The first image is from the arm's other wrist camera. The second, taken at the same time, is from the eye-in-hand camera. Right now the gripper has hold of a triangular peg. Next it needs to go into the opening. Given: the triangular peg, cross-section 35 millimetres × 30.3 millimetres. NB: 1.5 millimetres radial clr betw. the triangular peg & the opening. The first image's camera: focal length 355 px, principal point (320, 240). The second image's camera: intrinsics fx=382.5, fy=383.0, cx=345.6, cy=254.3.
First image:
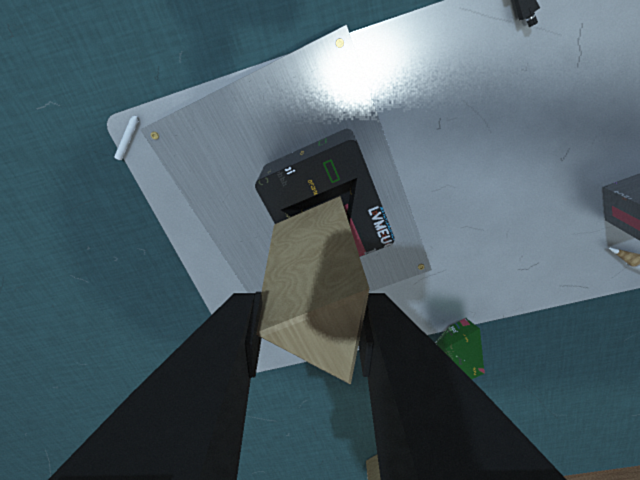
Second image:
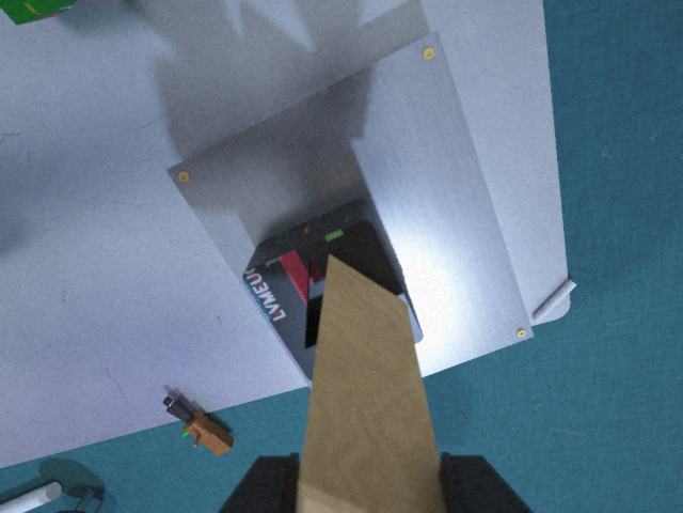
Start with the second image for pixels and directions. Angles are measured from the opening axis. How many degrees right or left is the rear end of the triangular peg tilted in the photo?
3° left.
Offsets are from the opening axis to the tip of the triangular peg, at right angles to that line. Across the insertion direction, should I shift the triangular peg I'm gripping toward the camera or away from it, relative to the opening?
I should shift it away from the camera.
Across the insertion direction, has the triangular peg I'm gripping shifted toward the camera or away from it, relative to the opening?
It has shifted toward the camera.
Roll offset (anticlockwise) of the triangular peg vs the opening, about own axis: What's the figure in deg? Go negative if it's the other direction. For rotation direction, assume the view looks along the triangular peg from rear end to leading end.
0
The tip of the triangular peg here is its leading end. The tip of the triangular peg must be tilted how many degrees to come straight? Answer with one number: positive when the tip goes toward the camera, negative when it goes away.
-3°
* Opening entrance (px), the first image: (327, 214)
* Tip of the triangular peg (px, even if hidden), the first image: (315, 227)
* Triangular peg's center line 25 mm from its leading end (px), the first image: (317, 249)
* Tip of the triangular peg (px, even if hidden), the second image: (352, 296)
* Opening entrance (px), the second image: (337, 309)
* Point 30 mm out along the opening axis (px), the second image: (336, 361)
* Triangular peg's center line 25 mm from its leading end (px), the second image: (352, 340)
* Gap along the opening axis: 1 mm
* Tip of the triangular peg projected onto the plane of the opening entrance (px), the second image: (352, 294)
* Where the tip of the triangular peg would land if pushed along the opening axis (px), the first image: (315, 226)
